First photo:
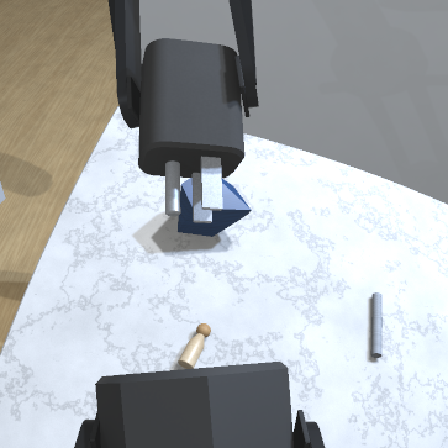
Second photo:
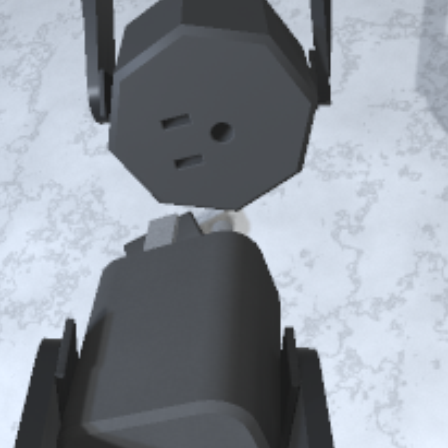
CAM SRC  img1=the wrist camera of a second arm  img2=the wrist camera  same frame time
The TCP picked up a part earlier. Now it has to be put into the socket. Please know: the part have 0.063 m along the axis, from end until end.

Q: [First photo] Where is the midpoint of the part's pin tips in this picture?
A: [191, 215]

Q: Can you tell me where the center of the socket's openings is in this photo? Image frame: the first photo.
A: [203, 368]

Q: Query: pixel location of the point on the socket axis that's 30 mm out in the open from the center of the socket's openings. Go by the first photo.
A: [195, 272]

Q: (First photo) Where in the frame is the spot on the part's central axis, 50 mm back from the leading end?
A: [189, 86]

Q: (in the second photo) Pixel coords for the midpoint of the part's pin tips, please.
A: [197, 235]

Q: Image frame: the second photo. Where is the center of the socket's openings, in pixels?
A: [201, 138]

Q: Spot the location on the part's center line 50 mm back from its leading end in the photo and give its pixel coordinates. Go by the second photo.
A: [175, 409]

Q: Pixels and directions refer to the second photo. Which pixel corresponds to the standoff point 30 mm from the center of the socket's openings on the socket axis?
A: [200, 199]

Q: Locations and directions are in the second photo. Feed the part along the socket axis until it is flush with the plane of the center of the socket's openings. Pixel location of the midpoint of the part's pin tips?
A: [198, 130]

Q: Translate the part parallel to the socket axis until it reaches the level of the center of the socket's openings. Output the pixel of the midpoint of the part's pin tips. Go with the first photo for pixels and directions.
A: [204, 368]

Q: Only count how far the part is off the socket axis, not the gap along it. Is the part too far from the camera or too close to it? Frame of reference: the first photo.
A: Too close to the camera, by 2.5 mm.

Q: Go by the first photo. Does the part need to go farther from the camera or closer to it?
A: Farther from the camera, by 2.5 mm.

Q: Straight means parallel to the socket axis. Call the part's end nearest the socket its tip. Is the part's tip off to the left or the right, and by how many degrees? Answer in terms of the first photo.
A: The left, 4°

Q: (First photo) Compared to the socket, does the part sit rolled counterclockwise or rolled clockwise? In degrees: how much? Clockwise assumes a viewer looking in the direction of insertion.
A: counterclockwise, 6 degrees

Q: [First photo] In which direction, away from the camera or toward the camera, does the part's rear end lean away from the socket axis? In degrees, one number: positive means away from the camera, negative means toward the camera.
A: -1

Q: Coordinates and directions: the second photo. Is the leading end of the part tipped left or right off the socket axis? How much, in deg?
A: right, 4 degrees

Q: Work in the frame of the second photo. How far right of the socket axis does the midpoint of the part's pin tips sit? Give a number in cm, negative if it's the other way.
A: -0.07

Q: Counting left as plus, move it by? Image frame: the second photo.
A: -0.7 mm
